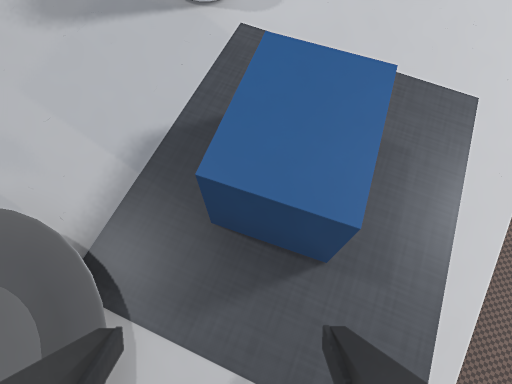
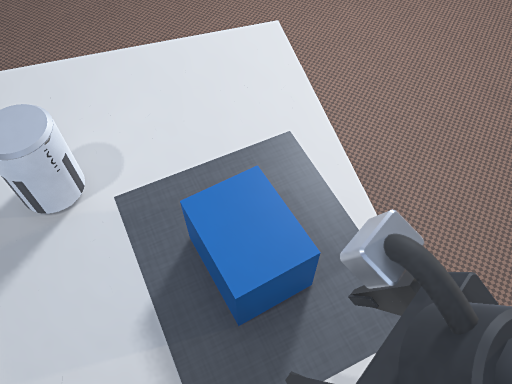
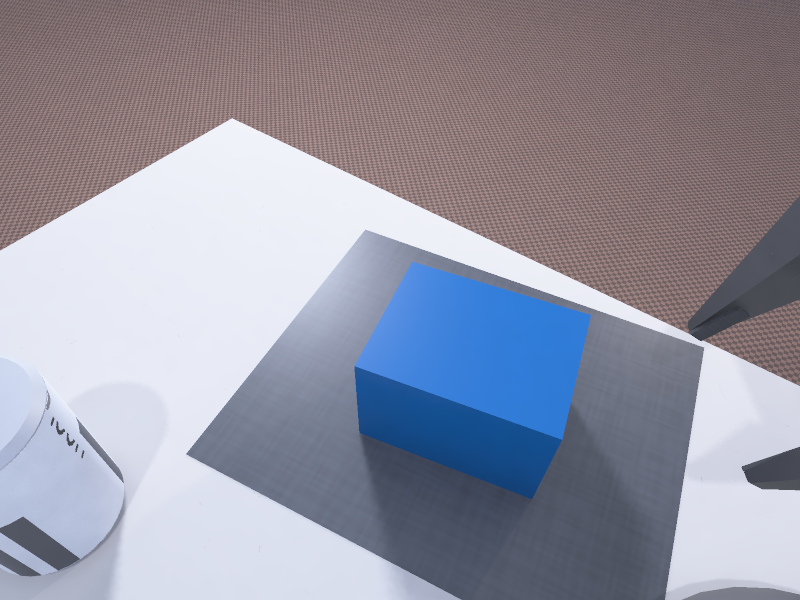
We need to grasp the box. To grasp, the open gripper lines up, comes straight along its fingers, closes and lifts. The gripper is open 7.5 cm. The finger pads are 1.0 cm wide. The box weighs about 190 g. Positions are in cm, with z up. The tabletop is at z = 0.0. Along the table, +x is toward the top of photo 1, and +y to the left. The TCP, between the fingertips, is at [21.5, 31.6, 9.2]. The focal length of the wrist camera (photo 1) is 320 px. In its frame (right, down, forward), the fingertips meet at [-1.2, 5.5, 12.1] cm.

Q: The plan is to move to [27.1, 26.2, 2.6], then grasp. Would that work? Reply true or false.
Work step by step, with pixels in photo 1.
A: Open fingertips: [259, 242] and [376, 241]
Their height above the table: 2.6 cm
Way in: clear.
The fingers overlap it by 2.0 cm from their tips.
They meet a corner or a slope.
That's too steep for friction to hold.
Answer: false

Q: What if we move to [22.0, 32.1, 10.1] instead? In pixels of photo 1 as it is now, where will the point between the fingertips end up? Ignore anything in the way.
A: [207, 321]

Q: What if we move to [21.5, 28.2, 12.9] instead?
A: [336, 336]

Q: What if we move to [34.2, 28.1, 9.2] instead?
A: [297, 82]

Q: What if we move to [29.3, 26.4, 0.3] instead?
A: [306, 221]

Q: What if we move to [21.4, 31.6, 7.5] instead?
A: [226, 338]

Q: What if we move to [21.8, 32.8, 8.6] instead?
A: [193, 330]
